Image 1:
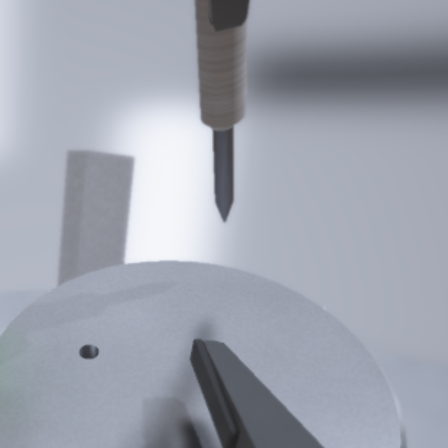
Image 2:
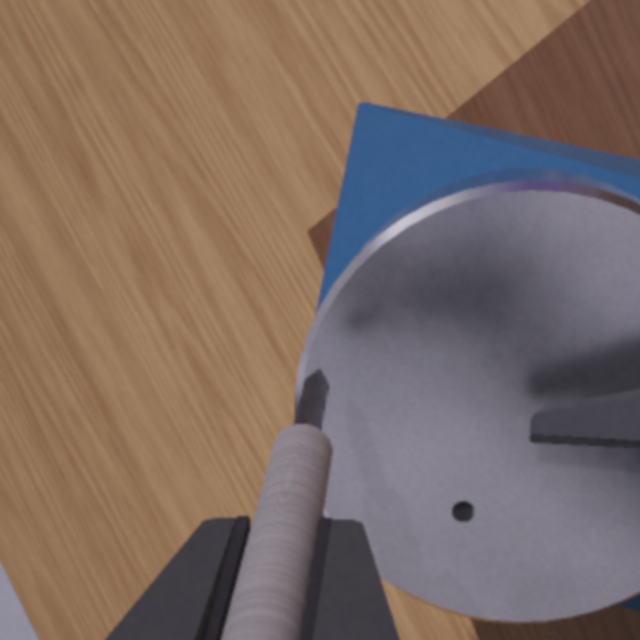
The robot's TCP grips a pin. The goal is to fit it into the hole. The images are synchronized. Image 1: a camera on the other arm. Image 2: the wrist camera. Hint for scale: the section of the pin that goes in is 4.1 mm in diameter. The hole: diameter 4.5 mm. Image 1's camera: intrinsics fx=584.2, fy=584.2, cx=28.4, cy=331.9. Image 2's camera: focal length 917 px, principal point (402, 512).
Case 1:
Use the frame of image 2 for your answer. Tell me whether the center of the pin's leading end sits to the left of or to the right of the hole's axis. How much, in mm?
Left, 30.8 mm
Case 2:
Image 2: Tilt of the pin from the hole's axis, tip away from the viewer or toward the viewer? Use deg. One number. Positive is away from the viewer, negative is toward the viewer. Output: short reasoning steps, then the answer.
Tip at (319, 369)
50 mm back along its center line: (282, 547)
If it were straight, that would be at (247, 490)
The difference has a component of 49.5 px away from the viewer
At about 7.61 px/mm, that's 49.5 / 7.61 = 6.5 mm
Its rear end leans asin(6.5 / 50) = 7° that way, so its tip points toward the viewer
Answer: -7
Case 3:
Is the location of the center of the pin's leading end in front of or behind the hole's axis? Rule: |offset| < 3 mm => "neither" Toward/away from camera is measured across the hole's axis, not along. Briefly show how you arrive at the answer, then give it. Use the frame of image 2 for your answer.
Image 2: tip at (319, 369), hole at (463, 511)
Image 1: tip at (224, 222), hole at (89, 351)
Let g be the gap along the axis, d the offset away from image 2's camera, and s the offset to the right in image 2
s ≈ -30.8 mm
In image 2 it looks -21.9 mm out along the axis: 0.42 g + 0.89 d + 0.19 s = -21.9
In image 1 it looks 27.9 mm out along the axis: 0.68 g + 0.18 d - 0.72 s = 27.9
Solving: g = 15.1 mm, d = -25.1 mm
Answer: In front
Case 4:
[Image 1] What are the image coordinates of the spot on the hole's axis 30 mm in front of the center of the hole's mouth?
(83, 243)
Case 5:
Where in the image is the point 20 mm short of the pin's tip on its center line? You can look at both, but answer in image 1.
(223, 145)
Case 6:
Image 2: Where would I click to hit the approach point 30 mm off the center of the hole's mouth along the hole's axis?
(458, 588)
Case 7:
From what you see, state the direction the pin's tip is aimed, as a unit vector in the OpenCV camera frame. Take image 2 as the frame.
[0.01, -0.55, 0.83]
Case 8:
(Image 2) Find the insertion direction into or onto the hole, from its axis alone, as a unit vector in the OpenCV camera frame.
[0.08, -0.42, 0.91]
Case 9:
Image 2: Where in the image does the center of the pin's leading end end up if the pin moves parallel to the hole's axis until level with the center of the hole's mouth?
(333, 346)
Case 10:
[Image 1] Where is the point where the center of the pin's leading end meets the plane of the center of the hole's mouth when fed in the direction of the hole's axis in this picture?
(216, 274)
